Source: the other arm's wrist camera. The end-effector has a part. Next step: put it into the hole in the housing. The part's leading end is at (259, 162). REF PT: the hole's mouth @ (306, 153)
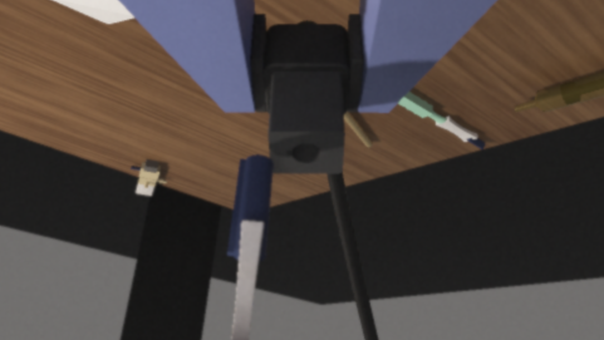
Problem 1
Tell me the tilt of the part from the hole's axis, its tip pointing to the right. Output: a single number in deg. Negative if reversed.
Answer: 2
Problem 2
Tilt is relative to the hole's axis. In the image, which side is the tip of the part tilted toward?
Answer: Right
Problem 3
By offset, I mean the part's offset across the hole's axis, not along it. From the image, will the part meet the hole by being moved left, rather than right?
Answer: No
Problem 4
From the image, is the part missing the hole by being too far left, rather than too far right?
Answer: Yes
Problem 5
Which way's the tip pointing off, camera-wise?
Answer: Toward the camera.
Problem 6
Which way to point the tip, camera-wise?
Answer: Away from the camera.
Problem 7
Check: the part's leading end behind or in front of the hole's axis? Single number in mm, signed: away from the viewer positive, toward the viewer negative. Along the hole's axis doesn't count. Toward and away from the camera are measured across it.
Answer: 0.5
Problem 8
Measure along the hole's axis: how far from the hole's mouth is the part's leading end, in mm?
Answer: 1.9 mm
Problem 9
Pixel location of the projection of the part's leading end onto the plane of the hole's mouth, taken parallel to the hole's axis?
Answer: (259, 153)
